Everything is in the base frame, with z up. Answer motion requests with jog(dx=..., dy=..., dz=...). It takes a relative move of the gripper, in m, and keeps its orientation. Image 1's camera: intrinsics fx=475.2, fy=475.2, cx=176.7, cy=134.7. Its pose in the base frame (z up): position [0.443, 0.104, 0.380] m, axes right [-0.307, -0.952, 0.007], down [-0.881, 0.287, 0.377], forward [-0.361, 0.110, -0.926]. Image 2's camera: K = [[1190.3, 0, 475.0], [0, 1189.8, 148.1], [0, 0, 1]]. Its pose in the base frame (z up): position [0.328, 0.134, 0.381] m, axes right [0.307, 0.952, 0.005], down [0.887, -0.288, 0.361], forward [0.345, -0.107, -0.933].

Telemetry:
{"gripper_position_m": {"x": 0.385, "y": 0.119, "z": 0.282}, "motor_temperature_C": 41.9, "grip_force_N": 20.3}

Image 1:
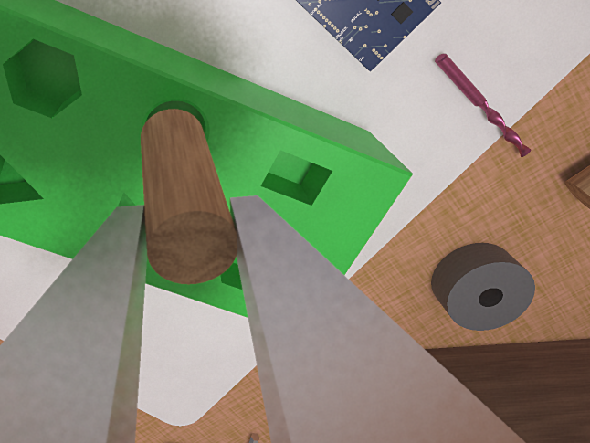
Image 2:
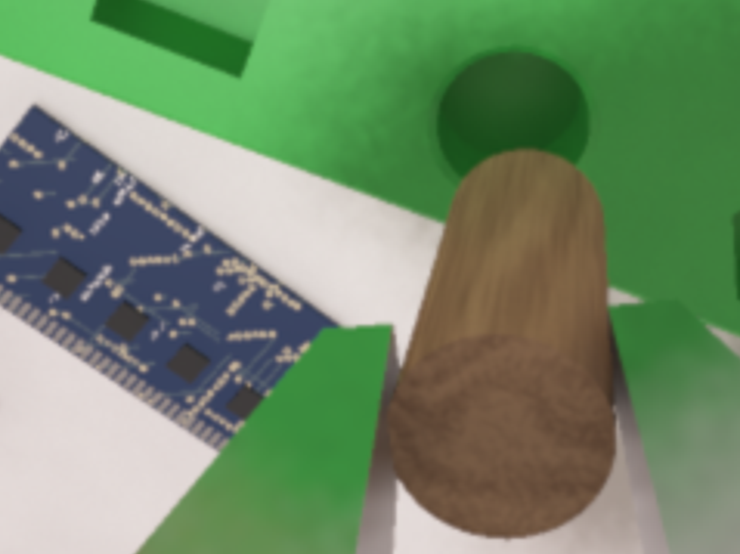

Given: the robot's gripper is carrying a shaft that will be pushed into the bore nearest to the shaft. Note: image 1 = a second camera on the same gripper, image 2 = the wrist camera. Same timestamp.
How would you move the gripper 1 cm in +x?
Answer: jog(dx=0.010, dy=0.000, dz=0.000)
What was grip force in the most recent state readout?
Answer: 20.3 N
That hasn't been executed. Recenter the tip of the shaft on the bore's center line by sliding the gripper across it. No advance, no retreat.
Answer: jog(dx=-0.006, dy=0.001, dz=0.000)
